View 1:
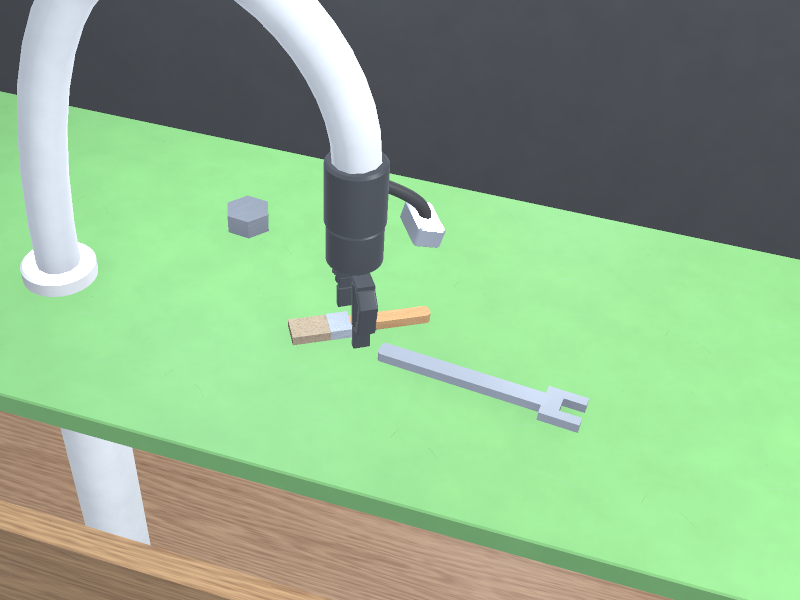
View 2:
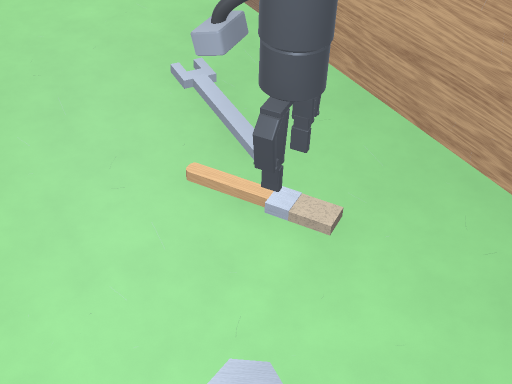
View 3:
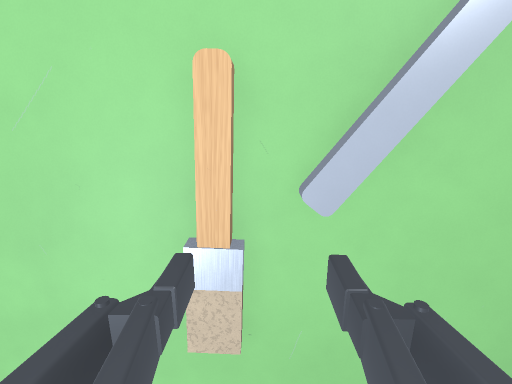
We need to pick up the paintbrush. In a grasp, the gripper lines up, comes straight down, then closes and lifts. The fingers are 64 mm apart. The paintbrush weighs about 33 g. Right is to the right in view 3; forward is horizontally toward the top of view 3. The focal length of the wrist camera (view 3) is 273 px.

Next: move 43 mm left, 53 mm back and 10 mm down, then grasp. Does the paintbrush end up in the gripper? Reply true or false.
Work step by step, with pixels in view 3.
Open fingertips: (129, 342) and (241, 344)
Their height above the table: 20 mm
Way in: clear.
Between the pads: nothing. They close 8 mm short of it.
Answer: false

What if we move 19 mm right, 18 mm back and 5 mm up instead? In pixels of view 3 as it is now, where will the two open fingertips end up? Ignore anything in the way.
(233, 310) and (367, 312)
